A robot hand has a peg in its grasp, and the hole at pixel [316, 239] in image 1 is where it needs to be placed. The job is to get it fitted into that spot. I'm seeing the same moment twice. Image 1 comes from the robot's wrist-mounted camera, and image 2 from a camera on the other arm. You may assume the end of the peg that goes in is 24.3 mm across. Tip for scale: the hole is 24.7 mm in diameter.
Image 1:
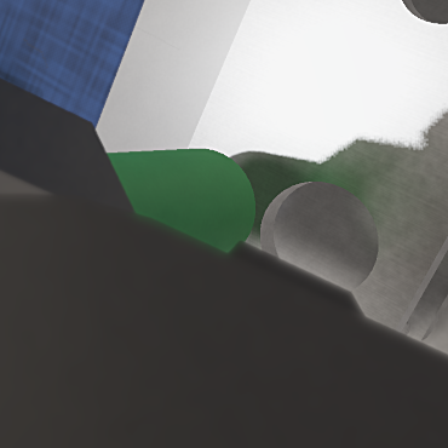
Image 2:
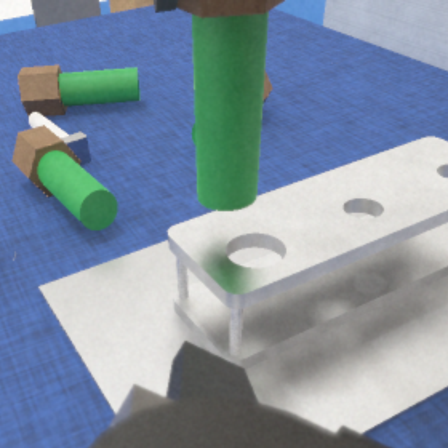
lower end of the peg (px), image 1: (200,205)
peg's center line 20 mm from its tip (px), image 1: (151,212)
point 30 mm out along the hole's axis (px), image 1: (254,256)
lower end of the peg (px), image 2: (227,195)
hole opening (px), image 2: (255,249)
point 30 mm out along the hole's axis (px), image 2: (260,178)
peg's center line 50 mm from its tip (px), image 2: (229,55)
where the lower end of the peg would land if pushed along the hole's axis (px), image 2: (226,228)
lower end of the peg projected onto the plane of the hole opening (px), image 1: (232,200)
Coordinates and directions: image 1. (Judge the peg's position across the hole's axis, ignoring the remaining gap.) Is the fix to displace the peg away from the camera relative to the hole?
No
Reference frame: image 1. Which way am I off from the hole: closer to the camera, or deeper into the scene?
Deeper into the scene.
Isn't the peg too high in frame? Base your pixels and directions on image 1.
Yes
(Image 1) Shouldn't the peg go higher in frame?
No
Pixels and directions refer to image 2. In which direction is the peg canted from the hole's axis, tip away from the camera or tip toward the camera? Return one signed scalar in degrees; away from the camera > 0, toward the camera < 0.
0
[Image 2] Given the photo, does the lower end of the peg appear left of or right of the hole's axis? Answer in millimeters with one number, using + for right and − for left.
-12.5
